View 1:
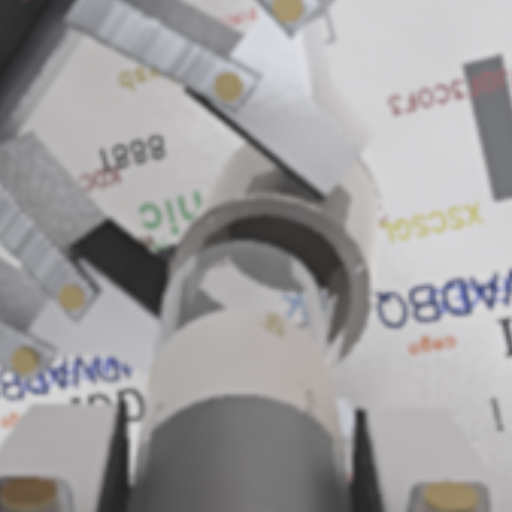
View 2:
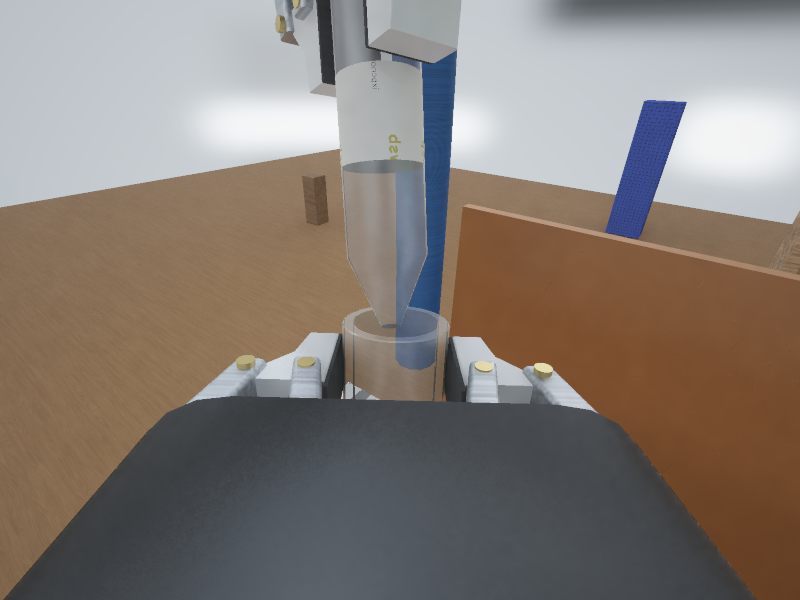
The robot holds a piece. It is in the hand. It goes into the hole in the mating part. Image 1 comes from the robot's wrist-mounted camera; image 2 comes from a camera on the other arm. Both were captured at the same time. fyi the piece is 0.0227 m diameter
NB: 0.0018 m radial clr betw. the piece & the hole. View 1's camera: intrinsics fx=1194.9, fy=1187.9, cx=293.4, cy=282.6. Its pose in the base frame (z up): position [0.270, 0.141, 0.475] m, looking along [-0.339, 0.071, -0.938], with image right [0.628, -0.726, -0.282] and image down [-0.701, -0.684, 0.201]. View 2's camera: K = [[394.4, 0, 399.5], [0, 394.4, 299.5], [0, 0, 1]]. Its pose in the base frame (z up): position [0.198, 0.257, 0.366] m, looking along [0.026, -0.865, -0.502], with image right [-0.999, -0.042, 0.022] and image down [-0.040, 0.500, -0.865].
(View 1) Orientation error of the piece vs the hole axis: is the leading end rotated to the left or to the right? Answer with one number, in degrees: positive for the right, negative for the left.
-8
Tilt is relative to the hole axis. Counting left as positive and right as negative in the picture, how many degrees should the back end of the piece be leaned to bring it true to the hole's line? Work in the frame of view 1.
8°
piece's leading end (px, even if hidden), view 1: x=243, y=265
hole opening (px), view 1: x=268, y=293
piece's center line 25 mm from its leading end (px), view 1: x=242, y=329
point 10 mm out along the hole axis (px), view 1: x=260, y=317
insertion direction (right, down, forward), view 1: [0.10, -0.36, 0.93]
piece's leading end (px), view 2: x=390, y=326
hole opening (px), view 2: x=396, y=321
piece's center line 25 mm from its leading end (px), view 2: x=386, y=239
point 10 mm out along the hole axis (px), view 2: x=397, y=289
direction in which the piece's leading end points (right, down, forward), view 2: [0.04, 0.98, 0.17]
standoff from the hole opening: 1 mm
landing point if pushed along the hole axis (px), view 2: x=390, y=327
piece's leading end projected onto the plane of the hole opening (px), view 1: x=243, y=264
